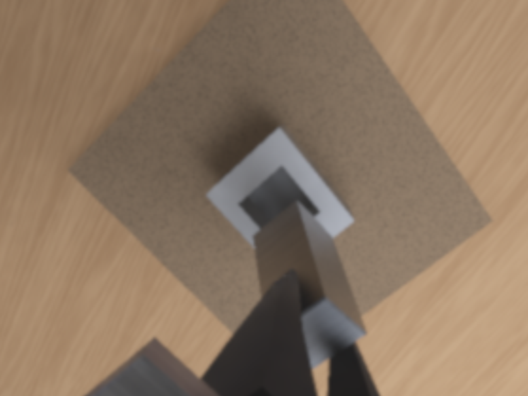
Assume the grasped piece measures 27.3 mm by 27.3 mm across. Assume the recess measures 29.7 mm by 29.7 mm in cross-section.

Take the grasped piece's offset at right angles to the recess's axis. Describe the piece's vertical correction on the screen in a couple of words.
Move it up
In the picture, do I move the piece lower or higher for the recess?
Move it higher in the picture.
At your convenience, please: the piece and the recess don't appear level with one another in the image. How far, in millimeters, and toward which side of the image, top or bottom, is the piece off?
Toward the bottom, 9.4 mm
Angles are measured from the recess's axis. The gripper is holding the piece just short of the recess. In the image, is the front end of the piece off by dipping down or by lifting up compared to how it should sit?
up
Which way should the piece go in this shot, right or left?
It should go left.
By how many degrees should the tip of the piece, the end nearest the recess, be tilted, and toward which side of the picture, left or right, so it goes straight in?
10° to the right
